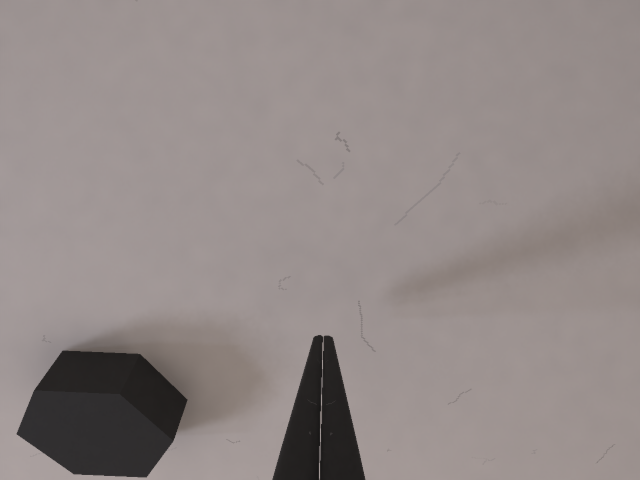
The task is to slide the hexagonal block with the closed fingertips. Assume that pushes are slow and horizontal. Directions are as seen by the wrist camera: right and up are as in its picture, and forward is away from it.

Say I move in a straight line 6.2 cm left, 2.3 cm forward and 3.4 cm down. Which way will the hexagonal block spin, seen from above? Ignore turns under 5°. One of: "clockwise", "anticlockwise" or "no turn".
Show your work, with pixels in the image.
The push goes from (323, 342) to (133, 430).
In the image, it goes mostly left.
The center of mass is at (105, 416). Projected to the push's height, it's at (102, 422).
The push's line passes below the center of mass.
Pushing left, below the center of mass, turns it clockwise.
Answer: clockwise
